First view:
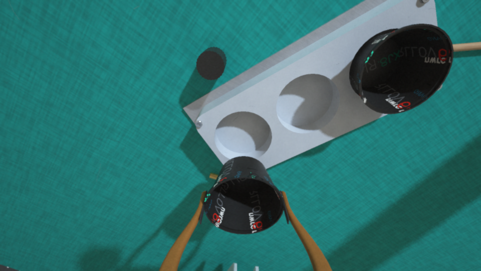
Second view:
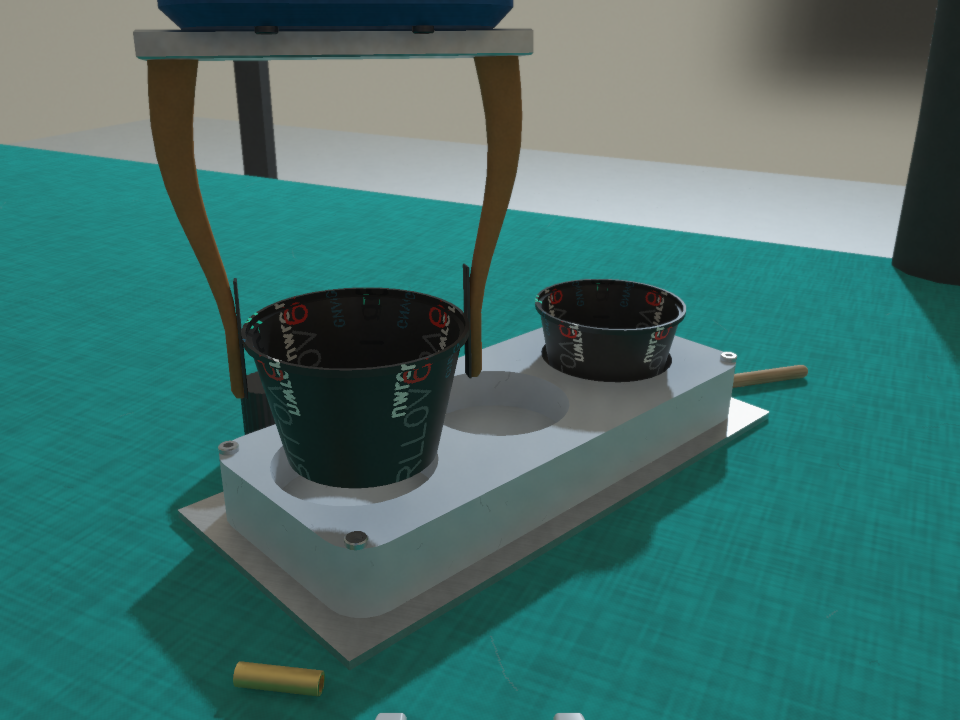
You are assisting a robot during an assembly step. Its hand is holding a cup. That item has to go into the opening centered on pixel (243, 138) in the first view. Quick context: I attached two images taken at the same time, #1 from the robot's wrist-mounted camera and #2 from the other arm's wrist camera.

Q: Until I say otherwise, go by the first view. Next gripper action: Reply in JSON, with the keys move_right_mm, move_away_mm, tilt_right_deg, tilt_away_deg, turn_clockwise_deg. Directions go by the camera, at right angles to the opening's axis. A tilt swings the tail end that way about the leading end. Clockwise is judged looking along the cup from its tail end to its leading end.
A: {"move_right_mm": 0.4, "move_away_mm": -27.0, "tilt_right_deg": 0, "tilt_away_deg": 0, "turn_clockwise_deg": 0}
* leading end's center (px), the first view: [243, 175]
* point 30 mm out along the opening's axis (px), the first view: [243, 157]
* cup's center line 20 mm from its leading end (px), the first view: [243, 191]
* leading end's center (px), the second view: [363, 448]
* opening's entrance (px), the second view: [355, 460]
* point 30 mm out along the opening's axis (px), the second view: [350, 372]
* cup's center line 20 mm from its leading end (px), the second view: [359, 383]
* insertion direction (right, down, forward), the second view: [-0.01, 0.92, 0.40]
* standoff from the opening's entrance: 19 mm
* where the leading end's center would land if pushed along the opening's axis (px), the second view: [366, 506]
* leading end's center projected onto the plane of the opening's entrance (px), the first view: [243, 162]
